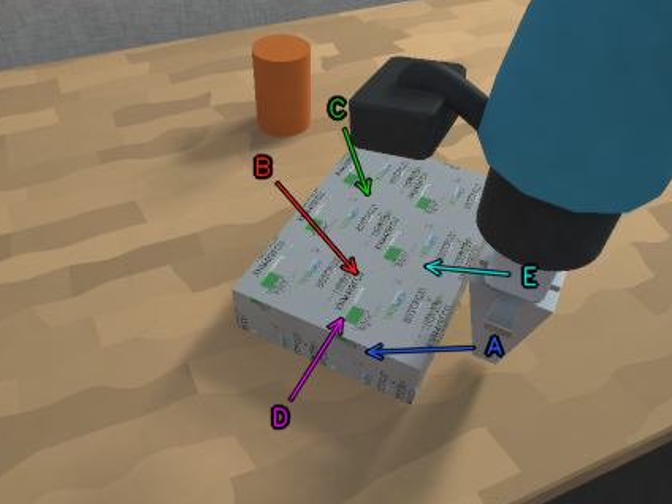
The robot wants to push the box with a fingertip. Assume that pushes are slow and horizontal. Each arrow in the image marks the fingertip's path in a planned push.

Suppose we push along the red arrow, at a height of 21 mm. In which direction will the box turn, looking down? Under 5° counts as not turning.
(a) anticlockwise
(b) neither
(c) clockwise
a
